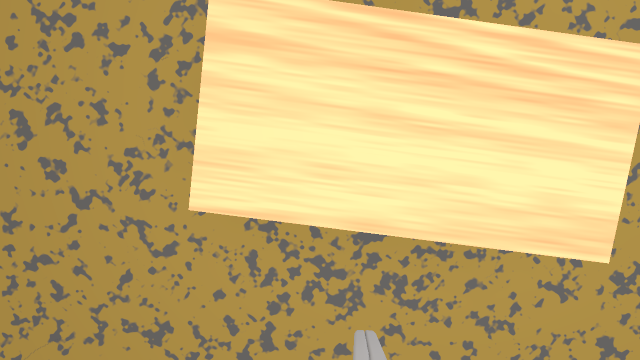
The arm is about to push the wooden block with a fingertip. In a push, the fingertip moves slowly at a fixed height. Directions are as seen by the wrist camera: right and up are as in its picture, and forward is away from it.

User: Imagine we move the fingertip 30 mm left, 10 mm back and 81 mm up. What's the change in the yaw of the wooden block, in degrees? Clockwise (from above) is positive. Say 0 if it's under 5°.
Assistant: 33
